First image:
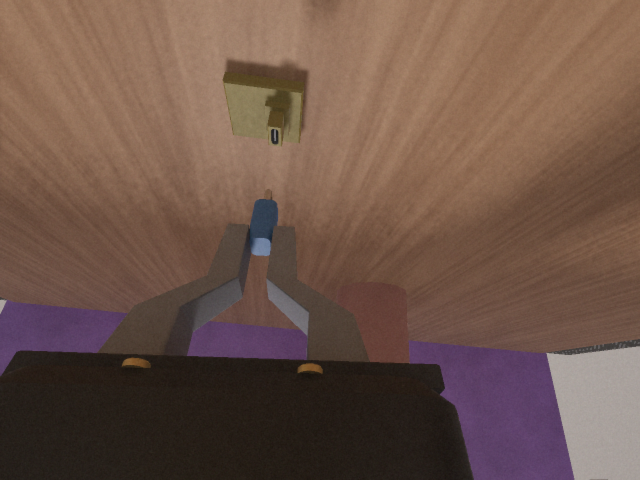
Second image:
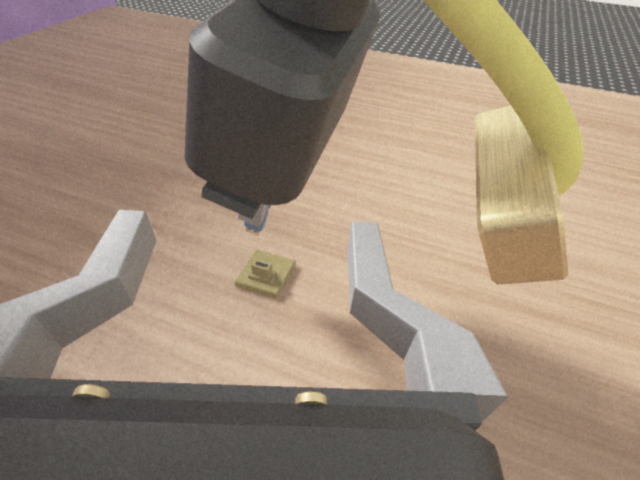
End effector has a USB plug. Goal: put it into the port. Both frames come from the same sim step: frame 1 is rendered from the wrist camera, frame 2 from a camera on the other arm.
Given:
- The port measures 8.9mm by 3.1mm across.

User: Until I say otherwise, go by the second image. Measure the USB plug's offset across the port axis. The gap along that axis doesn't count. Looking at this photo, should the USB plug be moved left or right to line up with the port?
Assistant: It should be moved right.

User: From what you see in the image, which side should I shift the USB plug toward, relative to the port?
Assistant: The right

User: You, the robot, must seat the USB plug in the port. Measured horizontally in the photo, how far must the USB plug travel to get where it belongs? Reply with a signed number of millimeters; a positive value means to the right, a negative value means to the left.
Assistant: +3.2 mm

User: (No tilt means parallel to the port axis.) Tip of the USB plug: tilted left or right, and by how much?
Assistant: Left by 13°

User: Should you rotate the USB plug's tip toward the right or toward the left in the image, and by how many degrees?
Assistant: Toward the right, 13°

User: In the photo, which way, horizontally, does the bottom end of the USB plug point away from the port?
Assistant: Left

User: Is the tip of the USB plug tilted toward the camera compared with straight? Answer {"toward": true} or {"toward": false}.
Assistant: {"toward": false}
